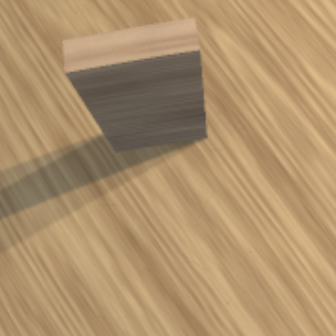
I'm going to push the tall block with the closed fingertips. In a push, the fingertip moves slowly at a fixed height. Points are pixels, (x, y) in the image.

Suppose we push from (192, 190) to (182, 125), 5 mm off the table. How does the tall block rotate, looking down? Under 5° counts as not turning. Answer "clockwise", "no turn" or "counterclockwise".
counterclockwise
